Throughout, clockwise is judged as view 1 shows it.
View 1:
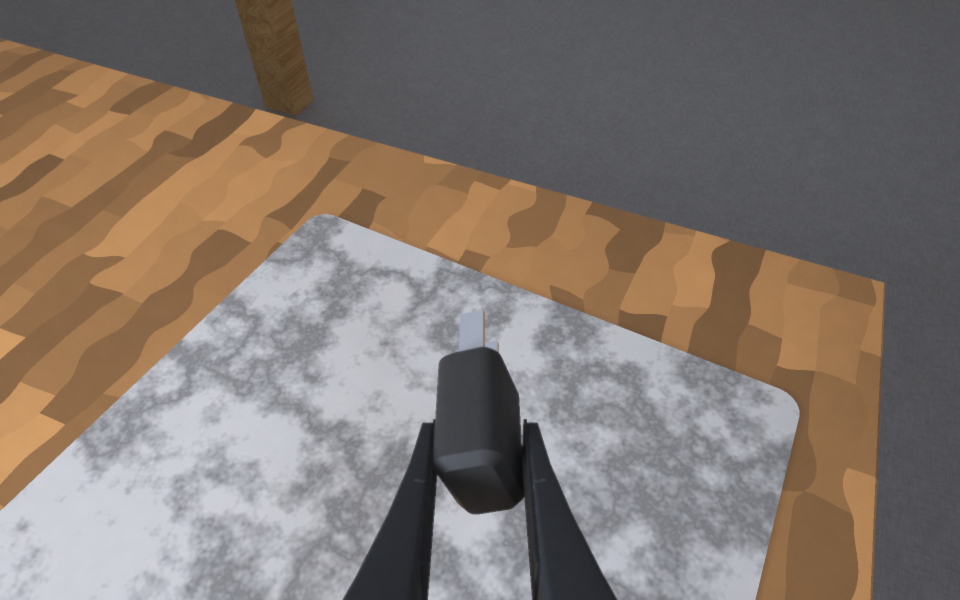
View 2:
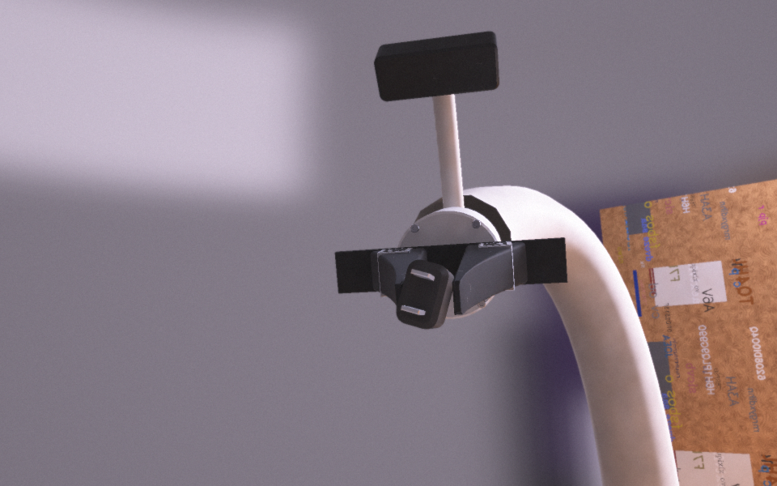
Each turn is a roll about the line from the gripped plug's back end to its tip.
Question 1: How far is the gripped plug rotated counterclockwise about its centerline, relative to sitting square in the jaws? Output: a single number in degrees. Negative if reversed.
18
